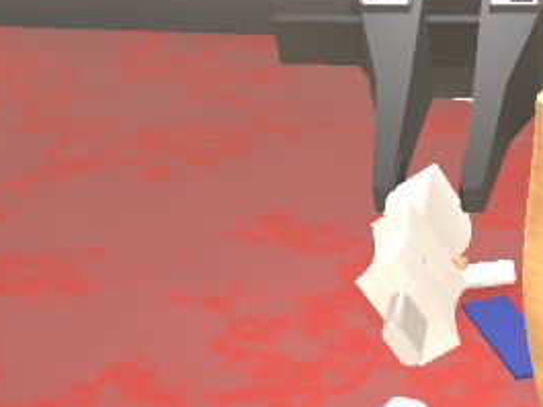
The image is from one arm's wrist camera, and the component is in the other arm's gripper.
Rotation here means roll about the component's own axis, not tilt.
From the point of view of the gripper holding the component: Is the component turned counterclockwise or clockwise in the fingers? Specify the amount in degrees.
Clockwise, 30 deg
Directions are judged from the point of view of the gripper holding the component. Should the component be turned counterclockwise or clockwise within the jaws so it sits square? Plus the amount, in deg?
Counterclockwise, 30 deg
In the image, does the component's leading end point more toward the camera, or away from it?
Toward
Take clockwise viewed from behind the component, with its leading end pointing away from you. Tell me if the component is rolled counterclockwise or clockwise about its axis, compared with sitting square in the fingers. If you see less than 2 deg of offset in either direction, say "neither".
Clockwise
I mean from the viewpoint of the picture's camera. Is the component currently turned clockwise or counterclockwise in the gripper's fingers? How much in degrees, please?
Counterclockwise, 30 deg
